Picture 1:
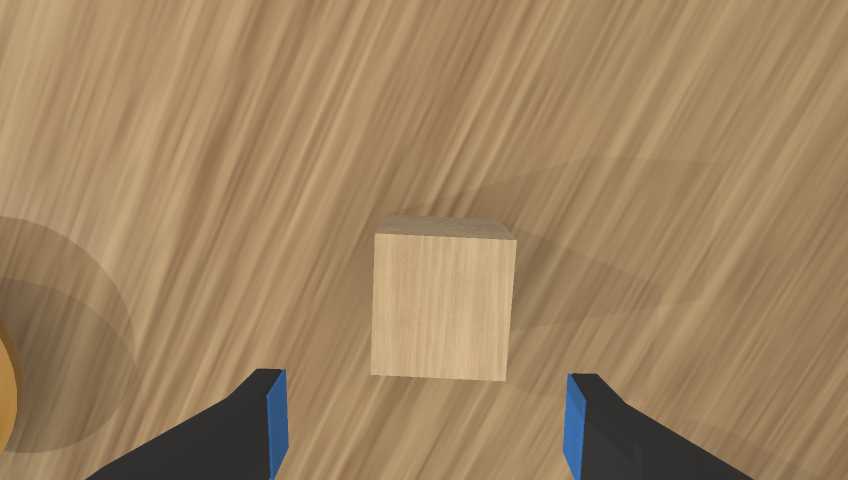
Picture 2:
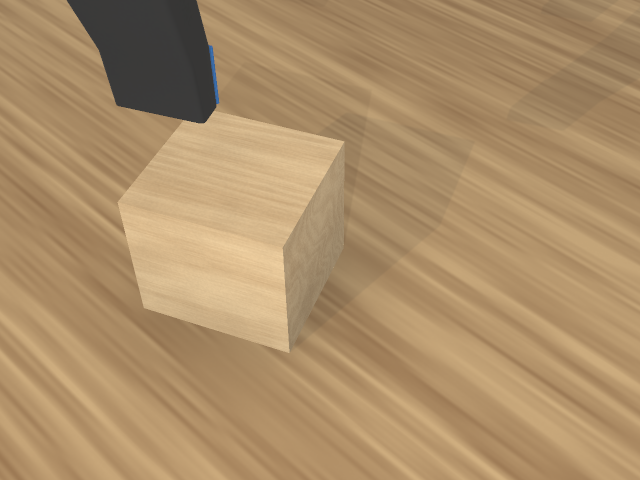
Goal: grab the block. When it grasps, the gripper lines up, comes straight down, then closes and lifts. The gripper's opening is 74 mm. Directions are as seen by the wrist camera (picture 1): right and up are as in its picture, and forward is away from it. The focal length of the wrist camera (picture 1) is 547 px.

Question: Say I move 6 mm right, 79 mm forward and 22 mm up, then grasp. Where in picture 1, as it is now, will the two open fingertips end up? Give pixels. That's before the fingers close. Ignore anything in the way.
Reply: [350, 296] and [530, 299]

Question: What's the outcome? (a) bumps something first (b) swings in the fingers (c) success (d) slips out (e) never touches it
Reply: c
